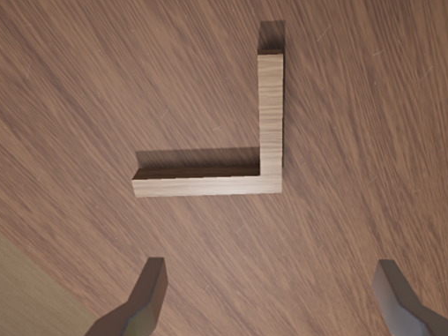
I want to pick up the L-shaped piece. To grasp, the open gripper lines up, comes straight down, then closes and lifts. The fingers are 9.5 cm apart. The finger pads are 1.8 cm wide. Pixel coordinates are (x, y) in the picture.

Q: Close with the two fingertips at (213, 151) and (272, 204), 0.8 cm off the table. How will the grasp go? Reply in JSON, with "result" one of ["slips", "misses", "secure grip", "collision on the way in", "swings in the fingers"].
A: {"result": "secure grip"}
